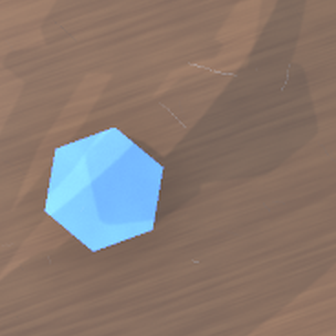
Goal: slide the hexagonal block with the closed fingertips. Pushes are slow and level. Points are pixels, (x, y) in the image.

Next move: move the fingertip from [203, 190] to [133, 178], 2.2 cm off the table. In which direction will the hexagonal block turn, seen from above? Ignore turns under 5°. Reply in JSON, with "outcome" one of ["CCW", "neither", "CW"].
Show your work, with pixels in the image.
In the image, it goes mostly left.
The center of mass is at [103, 189].
The push's line passes above the center of mass.
Pushing left, above the center of mass, turns it counterclockwise.
Answer: {"outcome": "CCW"}
